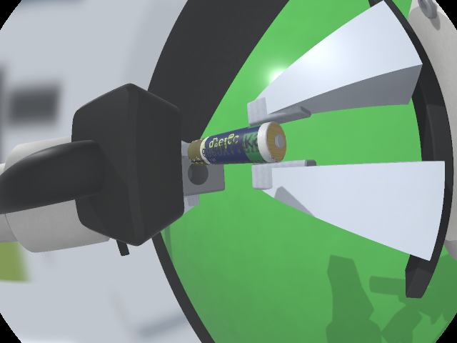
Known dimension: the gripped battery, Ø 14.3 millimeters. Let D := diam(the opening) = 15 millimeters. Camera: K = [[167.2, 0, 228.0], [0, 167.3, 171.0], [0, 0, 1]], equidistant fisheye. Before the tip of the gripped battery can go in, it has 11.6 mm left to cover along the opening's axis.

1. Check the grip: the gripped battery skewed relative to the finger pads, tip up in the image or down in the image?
Up
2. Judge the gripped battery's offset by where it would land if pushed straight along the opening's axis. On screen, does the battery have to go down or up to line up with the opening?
Down
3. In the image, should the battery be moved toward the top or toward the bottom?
Bottom
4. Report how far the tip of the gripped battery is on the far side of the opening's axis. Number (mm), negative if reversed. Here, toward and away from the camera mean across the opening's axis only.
-5
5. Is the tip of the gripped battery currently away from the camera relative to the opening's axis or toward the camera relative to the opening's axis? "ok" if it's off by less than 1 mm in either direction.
Toward
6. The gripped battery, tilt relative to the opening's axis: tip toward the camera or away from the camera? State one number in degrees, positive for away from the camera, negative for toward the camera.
-4
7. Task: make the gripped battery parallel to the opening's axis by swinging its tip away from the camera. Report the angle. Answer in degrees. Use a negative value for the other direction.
4
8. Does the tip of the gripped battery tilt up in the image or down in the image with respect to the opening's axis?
Up
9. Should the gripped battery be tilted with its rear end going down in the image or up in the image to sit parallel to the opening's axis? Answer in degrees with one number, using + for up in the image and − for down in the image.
2
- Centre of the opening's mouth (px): [198, 173]
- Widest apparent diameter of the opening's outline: 24 px
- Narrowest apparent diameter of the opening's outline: 20 px
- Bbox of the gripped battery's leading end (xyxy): [187, 140, 208, 165]
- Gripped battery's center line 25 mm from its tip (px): [228, 148]
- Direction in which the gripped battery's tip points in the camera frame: [-0.68, 0.00, 0.73]
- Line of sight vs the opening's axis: 29 deg
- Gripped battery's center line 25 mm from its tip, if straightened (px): [225, 146]
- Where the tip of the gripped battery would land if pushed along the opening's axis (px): [189, 155]
